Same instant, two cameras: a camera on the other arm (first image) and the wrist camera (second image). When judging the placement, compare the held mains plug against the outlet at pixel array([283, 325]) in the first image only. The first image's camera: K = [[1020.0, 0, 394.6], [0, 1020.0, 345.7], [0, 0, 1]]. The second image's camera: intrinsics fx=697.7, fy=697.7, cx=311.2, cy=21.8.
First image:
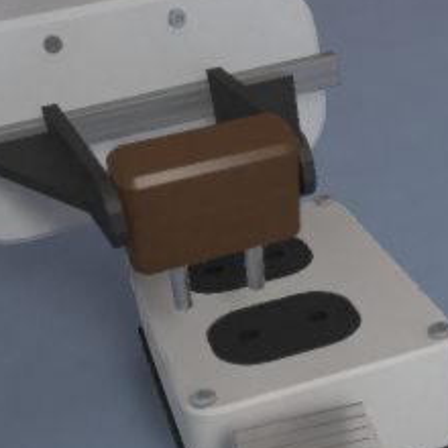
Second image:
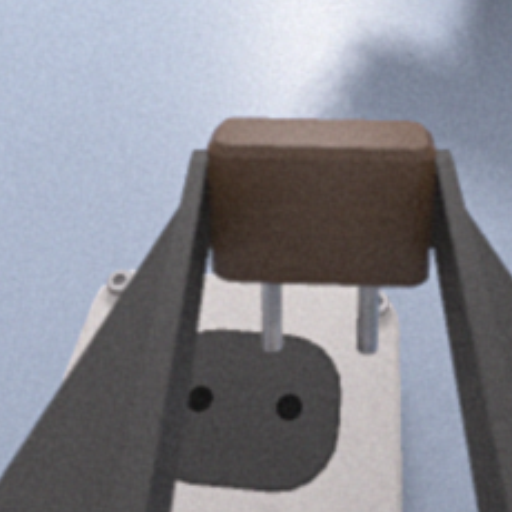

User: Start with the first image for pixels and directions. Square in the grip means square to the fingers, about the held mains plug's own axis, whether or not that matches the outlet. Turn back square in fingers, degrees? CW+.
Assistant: -3°
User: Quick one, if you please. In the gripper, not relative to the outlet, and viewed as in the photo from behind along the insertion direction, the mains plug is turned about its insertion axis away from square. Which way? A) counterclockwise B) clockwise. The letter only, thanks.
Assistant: B
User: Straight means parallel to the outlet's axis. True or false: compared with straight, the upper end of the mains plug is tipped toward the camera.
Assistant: True
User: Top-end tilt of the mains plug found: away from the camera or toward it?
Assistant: The top end is tilted 18° toward the camera.
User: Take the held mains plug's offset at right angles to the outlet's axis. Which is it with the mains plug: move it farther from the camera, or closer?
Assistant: Move it farther from the camera, 7 mm.
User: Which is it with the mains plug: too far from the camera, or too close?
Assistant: Too close to the camera, 7 mm.
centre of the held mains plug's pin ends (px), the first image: x=220, y=295
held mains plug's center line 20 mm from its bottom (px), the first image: x=213, y=236
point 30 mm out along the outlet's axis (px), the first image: x=265, y=223
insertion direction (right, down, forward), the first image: [0.10, 0.85, 0.52]
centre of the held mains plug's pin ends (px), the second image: x=319, y=347
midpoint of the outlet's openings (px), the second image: x=244, y=402
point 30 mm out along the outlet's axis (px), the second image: x=235, y=318
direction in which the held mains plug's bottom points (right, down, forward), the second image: [-0.01, 0.96, 0.27]
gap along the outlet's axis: 16 mm
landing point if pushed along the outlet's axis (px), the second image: x=319, y=389
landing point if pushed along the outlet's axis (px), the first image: x=231, y=348
